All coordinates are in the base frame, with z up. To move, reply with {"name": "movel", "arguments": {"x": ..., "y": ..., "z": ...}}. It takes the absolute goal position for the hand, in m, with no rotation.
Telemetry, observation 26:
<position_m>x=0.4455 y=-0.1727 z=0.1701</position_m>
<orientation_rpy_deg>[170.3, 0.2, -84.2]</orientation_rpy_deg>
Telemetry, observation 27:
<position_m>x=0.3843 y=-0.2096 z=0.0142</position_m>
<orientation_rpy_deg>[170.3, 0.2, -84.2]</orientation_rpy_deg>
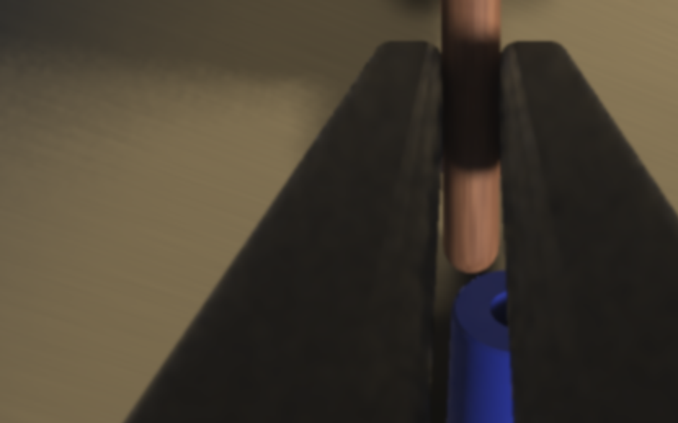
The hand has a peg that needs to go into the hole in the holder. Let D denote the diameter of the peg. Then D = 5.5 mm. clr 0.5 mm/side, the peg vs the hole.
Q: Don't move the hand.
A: {"name": "movel", "arguments": {"x": 0.3843, "y": -0.2096, "z": 0.0142}}

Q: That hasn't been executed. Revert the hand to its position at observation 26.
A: {"name": "movel", "arguments": {"x": 0.4455, "y": -0.1727, "z": 0.1701}}
